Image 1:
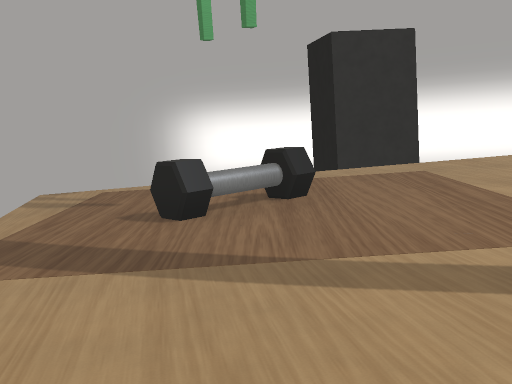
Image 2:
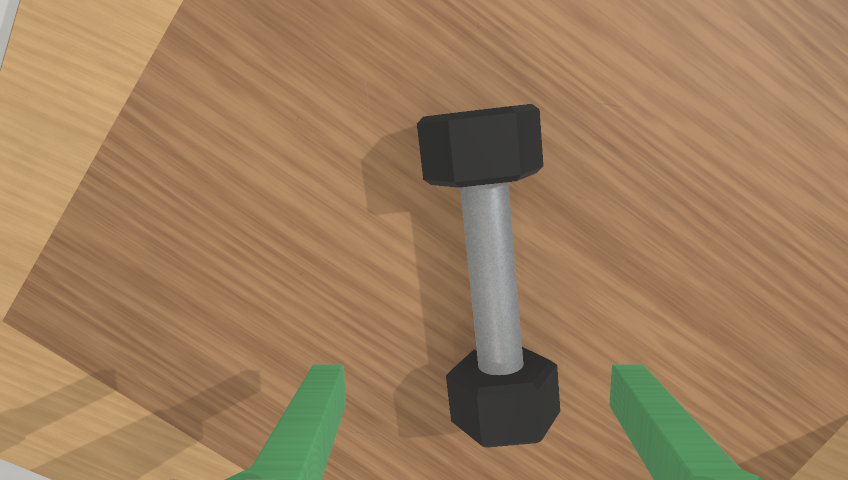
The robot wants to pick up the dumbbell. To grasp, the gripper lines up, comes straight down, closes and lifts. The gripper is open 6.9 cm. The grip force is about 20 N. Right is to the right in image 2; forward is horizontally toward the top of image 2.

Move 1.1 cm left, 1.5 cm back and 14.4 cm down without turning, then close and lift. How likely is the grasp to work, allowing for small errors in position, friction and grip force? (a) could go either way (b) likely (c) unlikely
c
